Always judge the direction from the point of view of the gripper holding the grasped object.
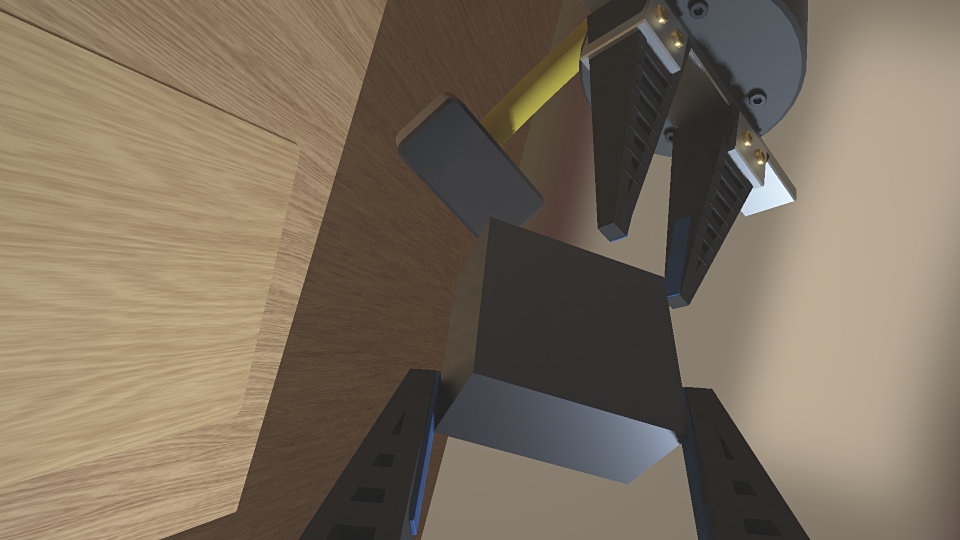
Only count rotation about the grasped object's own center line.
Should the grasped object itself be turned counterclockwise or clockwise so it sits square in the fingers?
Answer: counterclockwise
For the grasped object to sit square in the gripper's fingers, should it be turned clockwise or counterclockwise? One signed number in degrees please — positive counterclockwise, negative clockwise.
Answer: 22
